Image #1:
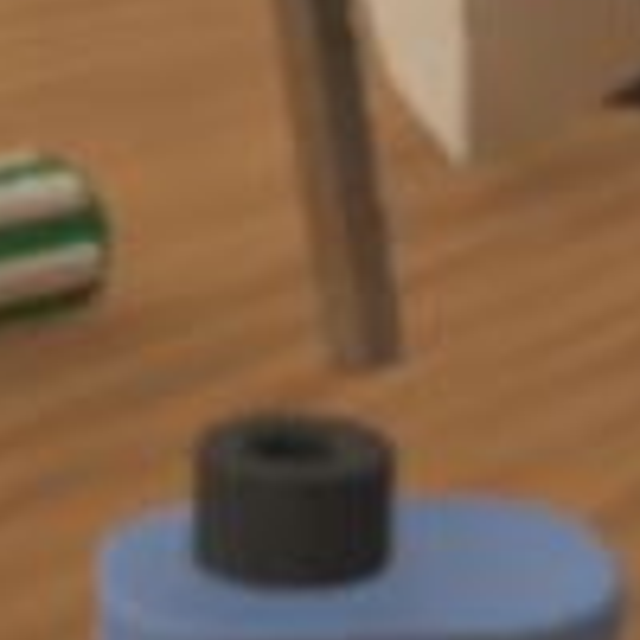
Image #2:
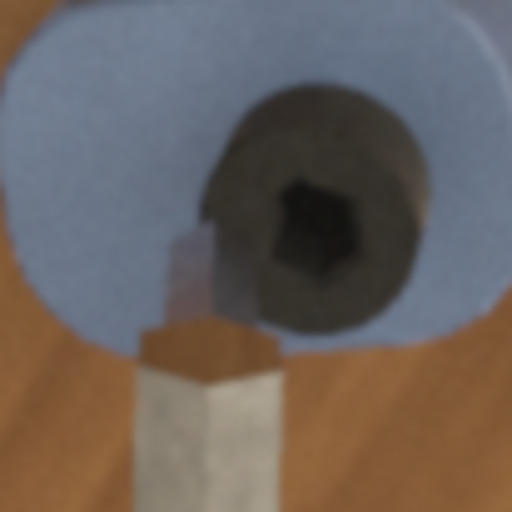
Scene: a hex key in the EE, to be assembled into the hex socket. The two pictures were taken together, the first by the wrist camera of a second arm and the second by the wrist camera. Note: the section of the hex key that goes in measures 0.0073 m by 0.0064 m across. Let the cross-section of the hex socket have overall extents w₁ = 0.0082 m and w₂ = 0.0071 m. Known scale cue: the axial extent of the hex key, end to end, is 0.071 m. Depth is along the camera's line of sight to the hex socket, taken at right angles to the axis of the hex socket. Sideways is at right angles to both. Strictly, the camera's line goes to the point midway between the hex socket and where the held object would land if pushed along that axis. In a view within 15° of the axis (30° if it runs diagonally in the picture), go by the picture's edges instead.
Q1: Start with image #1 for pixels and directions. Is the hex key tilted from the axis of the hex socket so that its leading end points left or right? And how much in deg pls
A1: 10° right
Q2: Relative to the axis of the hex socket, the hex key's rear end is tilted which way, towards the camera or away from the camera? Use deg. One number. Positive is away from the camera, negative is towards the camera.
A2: -1
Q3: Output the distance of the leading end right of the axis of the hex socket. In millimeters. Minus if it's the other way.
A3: +5.9
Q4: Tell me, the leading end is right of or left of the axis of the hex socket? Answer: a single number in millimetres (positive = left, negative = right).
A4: -5.9
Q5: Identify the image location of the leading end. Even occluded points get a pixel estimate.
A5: x=368, y=361
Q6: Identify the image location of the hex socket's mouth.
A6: x=294, y=444
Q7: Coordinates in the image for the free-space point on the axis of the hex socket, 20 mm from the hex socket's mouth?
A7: x=300, y=210
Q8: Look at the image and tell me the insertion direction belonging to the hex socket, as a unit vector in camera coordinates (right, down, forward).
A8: [-0.04, 0.94, 0.33]
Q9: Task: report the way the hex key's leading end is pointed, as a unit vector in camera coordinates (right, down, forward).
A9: [0.13, 0.93, 0.35]
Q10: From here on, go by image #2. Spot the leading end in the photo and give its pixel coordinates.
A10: x=212, y=265
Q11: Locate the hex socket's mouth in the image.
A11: x=306, y=232
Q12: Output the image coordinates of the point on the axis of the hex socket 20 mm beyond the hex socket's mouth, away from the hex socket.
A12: x=263, y=345
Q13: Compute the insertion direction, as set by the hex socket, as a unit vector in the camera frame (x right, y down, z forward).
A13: [0.22, -0.15, 0.96]
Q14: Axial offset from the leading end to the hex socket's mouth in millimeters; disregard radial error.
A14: 7.4 mm
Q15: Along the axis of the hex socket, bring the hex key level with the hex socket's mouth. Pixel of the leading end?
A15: x=230, y=227
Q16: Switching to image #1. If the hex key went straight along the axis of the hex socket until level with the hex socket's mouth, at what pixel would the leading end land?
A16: x=365, y=446
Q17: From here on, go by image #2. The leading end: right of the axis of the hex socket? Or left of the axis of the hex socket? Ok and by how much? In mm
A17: 5.5 mm left
